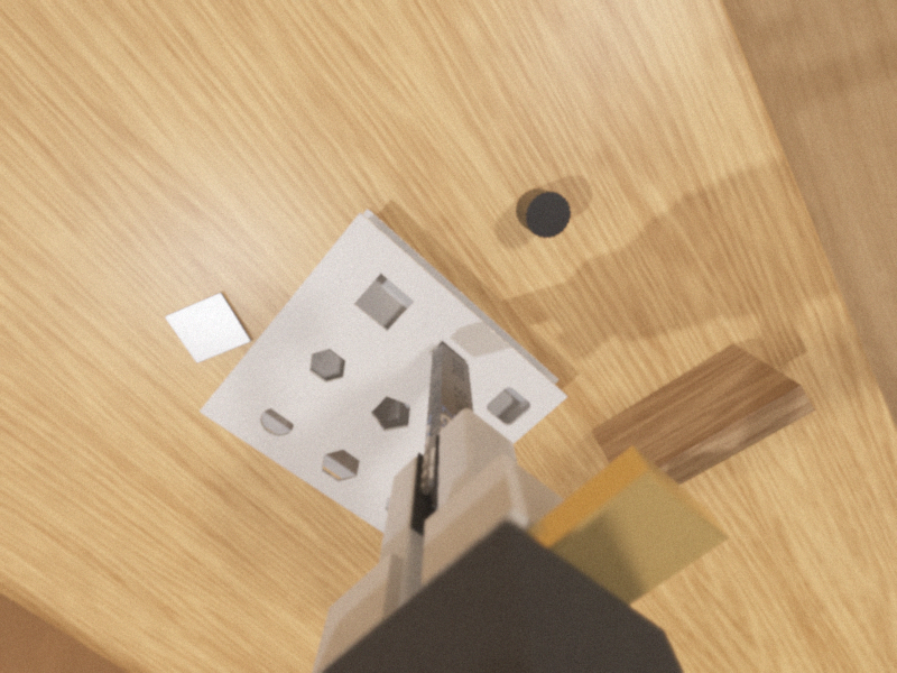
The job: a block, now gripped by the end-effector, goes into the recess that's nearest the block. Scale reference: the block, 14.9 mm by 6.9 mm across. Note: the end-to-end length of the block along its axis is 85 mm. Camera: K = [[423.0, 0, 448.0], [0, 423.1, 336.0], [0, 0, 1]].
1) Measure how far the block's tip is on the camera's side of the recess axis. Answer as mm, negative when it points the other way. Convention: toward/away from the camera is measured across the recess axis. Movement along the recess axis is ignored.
5
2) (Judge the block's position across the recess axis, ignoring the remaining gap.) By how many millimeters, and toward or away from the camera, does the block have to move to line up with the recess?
5 mm away from the camera.
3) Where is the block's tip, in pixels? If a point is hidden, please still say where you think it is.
(450, 358)
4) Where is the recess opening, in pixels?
(449, 357)
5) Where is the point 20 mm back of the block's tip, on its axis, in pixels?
(450, 379)
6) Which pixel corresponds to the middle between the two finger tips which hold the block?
(452, 461)
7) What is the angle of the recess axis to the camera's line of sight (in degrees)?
24
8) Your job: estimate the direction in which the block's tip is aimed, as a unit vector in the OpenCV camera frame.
[0.00, -0.37, 0.93]
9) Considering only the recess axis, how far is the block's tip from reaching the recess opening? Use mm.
12 mm
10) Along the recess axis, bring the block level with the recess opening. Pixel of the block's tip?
(450, 347)
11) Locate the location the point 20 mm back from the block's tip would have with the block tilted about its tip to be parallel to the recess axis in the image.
(450, 379)
